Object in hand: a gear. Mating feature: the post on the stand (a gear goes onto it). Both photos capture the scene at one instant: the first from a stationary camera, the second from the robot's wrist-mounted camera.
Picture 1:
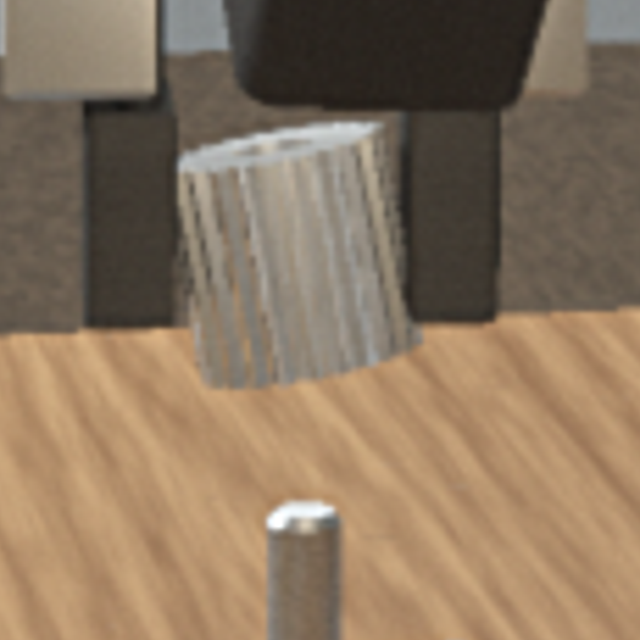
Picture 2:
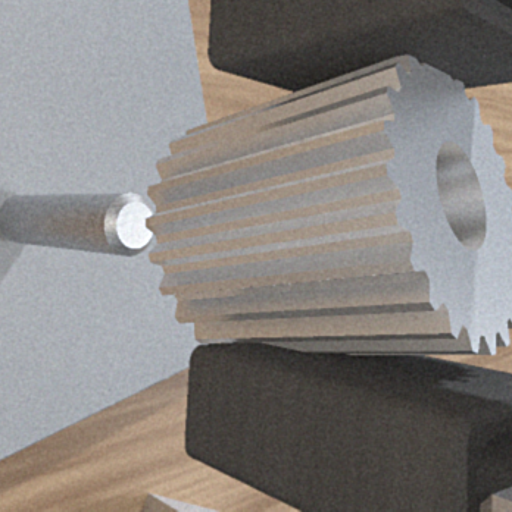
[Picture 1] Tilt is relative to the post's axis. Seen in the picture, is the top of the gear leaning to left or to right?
left
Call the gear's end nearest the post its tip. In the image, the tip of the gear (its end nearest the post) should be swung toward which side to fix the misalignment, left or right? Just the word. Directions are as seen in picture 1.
left
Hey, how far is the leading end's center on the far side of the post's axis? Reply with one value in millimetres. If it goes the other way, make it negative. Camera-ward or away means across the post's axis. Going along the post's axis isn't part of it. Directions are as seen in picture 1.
-0.4
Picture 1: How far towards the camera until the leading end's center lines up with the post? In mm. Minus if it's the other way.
-0.4
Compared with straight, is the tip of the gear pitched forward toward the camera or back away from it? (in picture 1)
The tip is pitched forward toward the camera.
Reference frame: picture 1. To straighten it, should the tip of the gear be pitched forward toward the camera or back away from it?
The tip should be pitched back away from the camera.
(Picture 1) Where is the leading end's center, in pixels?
(312, 360)
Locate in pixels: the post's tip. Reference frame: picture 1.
(305, 510)
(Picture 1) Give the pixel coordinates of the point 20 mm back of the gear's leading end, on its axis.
(277, 175)
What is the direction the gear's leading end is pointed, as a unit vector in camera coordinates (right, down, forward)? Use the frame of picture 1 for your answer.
[0.16, 0.98, 0.15]
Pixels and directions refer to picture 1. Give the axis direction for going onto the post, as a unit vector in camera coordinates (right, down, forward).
[-0.04, 0.98, 0.19]
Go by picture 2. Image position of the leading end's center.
(228, 235)
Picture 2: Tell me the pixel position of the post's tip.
(135, 224)
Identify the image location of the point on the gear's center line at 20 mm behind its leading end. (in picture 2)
(422, 202)
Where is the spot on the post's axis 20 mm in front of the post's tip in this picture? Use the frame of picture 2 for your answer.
(258, 231)
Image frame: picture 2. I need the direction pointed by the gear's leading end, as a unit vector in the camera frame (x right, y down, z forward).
[-0.65, 0.22, 0.72]
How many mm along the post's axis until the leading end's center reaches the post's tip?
16.4 mm
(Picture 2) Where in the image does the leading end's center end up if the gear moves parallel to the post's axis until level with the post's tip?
(132, 229)
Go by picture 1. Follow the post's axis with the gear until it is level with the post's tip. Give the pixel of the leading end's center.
(311, 511)
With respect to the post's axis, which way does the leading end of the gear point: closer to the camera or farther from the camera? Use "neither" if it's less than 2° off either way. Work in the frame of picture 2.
closer
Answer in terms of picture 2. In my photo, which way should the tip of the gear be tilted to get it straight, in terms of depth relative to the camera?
Away from the camera
